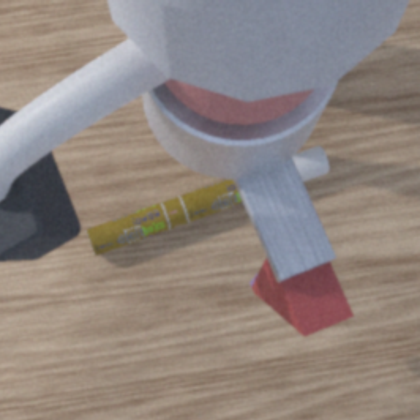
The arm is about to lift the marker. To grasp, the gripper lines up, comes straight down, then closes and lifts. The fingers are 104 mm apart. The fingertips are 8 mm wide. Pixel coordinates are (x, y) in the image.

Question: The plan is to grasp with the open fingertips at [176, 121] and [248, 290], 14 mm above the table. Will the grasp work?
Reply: No
